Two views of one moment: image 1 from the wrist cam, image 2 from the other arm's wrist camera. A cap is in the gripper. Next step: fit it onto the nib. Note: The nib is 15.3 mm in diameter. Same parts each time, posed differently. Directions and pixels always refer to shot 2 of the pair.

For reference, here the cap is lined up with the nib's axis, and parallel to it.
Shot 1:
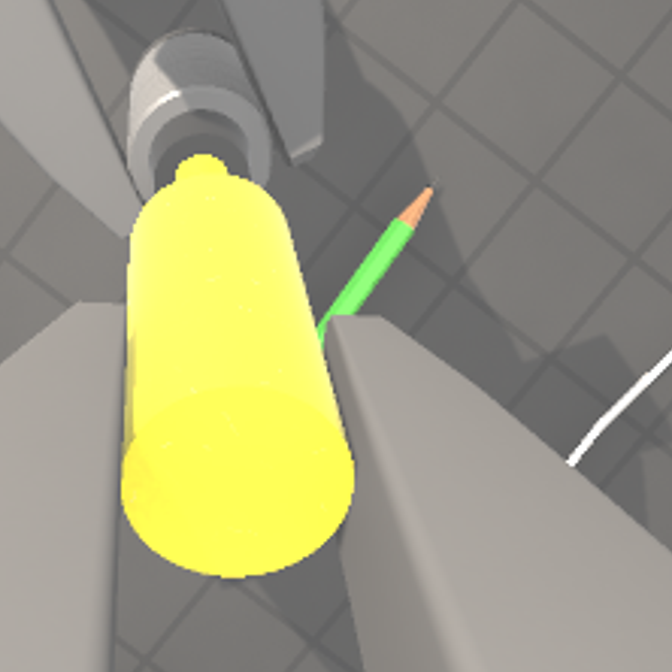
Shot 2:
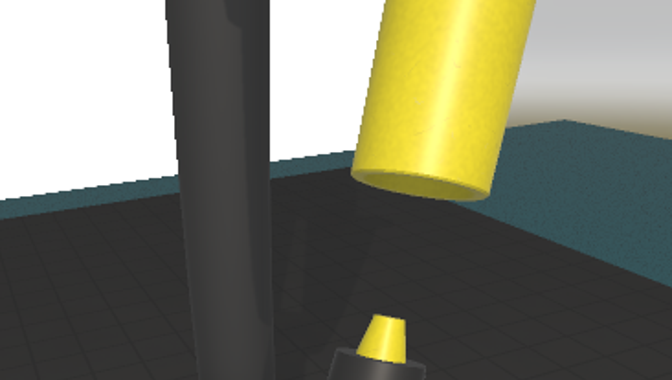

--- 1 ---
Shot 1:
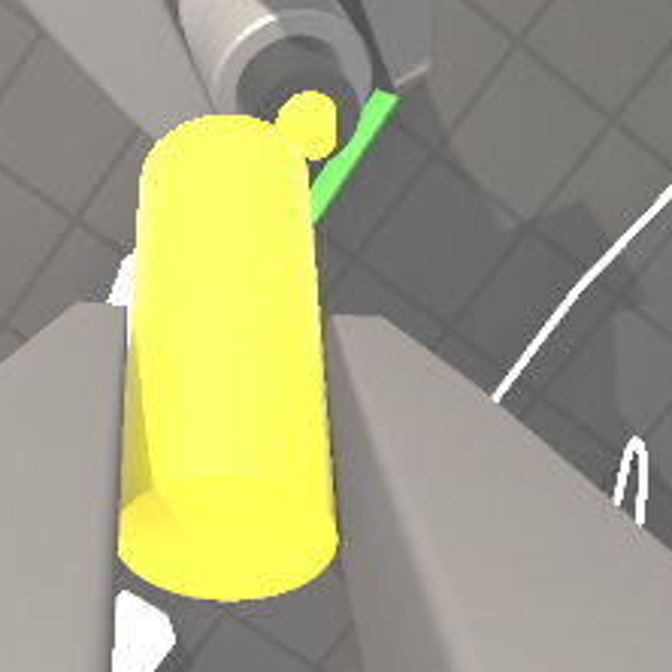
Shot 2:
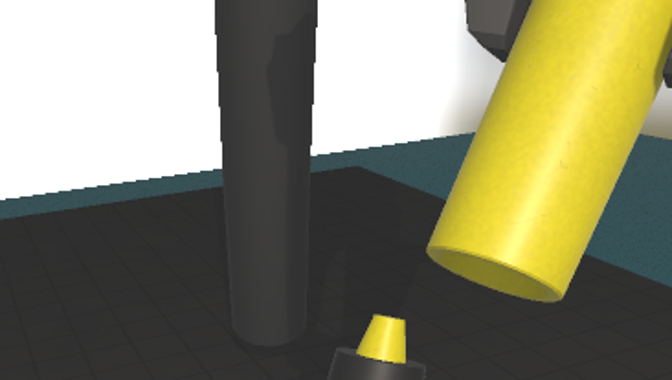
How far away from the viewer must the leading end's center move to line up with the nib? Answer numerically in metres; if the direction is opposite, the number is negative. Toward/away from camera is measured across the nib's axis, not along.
+0.002
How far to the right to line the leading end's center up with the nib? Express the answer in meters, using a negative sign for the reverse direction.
-0.013
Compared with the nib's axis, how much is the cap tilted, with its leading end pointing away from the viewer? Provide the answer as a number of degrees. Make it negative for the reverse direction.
-7
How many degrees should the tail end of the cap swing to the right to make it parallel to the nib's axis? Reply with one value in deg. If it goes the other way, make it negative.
-10
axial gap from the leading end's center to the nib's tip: 0.008 m

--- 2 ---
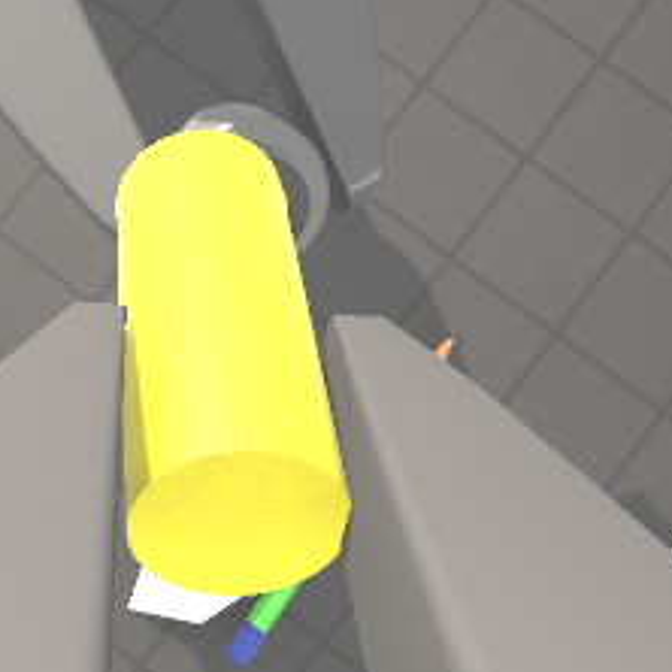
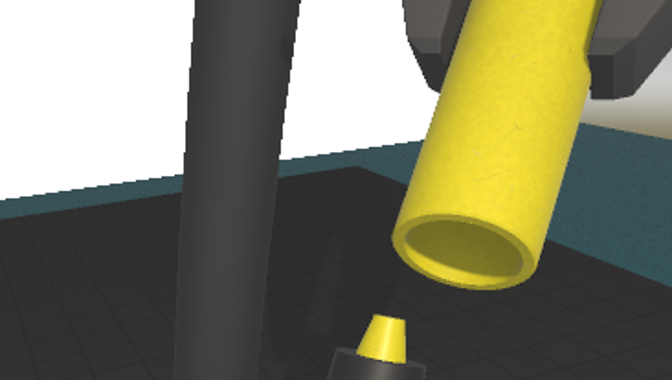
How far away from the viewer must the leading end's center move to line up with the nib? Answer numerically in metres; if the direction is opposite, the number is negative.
+0.005
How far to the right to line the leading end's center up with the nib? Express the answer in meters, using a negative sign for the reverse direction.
-0.008
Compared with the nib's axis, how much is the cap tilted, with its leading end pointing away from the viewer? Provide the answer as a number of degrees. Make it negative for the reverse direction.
-25
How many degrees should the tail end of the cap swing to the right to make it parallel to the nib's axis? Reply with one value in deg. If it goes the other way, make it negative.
-5
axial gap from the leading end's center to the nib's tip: 0.010 m

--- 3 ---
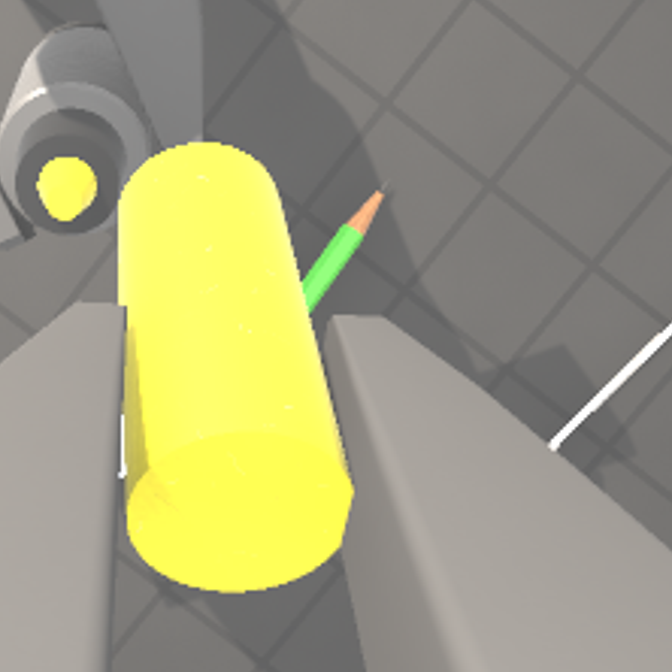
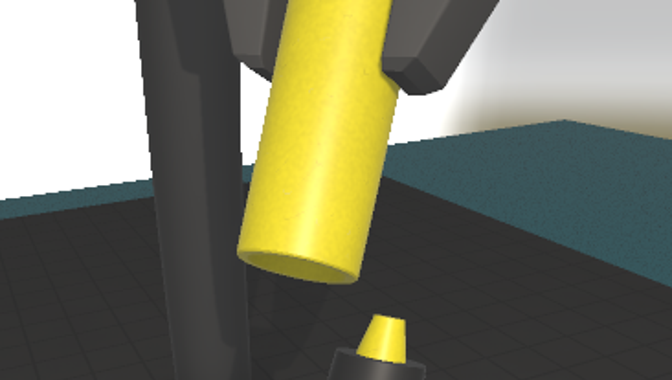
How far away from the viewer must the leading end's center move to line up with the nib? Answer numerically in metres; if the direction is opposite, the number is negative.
-0.006
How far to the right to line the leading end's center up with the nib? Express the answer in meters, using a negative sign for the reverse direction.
+0.015
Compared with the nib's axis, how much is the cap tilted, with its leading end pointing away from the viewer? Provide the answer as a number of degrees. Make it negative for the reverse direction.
-9
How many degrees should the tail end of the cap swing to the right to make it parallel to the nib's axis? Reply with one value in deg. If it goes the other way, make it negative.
-1
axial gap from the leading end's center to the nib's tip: 0.005 m
